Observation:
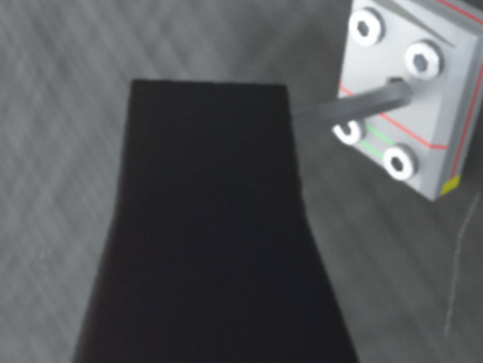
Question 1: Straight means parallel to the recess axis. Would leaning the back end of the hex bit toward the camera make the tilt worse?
No

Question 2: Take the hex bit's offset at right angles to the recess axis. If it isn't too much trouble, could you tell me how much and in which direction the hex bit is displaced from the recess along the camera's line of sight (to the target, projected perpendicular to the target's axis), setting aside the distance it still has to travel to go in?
2 mm toward the camera

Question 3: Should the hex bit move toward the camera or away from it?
away

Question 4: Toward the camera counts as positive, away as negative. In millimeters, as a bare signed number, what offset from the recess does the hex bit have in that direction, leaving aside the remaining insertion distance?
2

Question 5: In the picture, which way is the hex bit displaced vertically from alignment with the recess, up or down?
Down

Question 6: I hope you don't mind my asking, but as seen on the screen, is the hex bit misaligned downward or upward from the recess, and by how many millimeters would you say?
Downward, 1 mm

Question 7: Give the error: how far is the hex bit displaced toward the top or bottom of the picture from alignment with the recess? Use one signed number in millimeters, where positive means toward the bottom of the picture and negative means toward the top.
+1 mm

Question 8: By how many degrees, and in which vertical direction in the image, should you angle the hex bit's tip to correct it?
10° up

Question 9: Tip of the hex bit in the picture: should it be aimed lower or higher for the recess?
higher

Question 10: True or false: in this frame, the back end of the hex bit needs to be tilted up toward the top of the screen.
False
